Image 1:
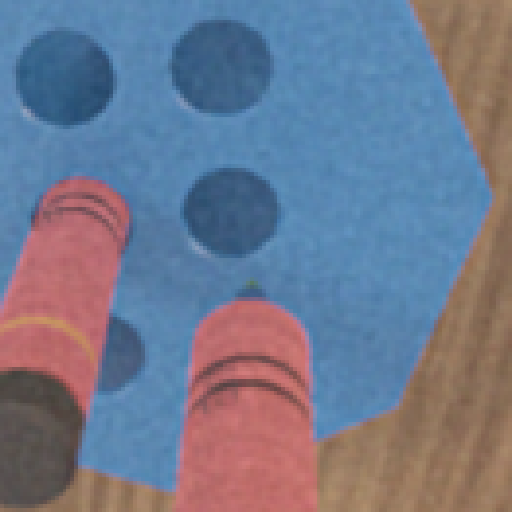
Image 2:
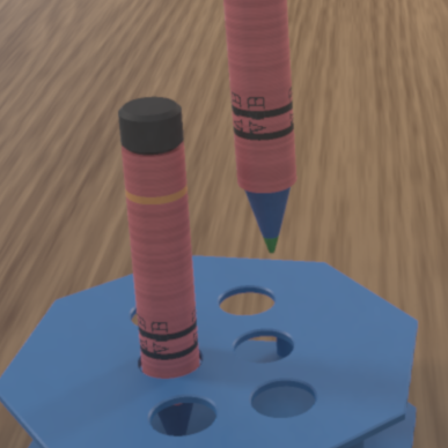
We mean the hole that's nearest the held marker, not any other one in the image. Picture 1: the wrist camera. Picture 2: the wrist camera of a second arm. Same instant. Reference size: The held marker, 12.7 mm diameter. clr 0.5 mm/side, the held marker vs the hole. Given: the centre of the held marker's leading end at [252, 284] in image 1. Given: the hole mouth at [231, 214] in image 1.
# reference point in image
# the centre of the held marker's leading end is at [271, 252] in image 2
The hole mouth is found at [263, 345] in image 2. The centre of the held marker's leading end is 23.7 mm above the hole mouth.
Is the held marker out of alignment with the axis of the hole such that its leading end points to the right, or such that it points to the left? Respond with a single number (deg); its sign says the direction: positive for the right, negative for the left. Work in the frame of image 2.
1
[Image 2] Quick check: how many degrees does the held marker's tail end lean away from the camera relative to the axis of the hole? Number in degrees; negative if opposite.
0
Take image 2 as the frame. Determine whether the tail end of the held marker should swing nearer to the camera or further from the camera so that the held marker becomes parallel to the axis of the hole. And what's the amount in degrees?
0°
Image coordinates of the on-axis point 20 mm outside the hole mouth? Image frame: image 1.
[230, 274]
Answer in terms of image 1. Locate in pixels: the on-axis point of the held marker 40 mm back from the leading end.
[247, 466]
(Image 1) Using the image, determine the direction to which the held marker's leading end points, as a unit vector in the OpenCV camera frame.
[0.02, -0.51, 0.86]
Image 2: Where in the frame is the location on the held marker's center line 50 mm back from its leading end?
[257, 35]
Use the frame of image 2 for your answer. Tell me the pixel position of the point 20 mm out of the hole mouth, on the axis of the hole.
[260, 268]
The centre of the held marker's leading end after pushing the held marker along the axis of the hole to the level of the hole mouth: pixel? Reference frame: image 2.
[275, 343]
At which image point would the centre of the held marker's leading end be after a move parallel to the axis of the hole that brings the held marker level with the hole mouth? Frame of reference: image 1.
[250, 213]
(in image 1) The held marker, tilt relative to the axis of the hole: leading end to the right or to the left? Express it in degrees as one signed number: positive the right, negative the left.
1
